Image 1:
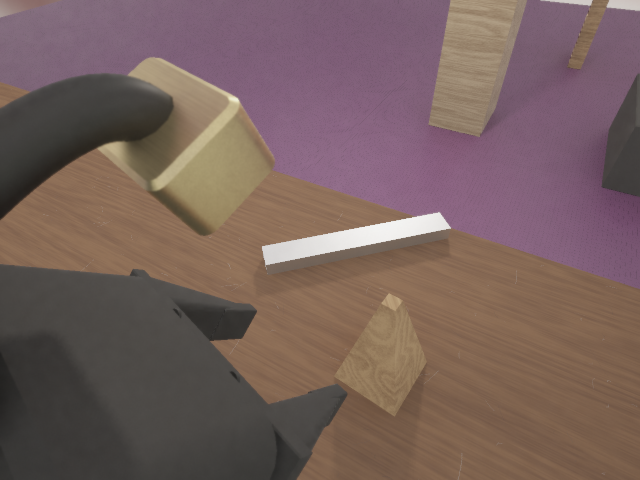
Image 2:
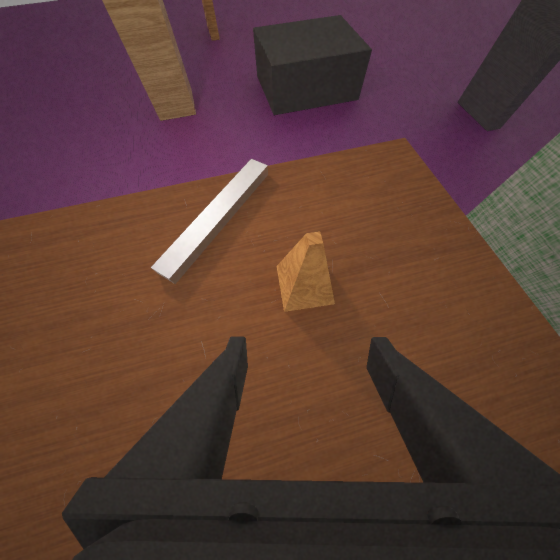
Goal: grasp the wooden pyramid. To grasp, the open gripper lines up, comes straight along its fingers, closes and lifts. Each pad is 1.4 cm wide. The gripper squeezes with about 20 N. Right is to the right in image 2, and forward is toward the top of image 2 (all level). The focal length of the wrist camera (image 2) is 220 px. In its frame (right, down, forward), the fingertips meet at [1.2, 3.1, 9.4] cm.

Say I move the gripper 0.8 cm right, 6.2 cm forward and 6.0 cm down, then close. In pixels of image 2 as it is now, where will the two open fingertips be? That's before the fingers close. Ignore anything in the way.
[273, 278] and [339, 278]

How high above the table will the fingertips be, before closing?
2.7 cm

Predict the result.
It's held firmly, and lifts cleanly.
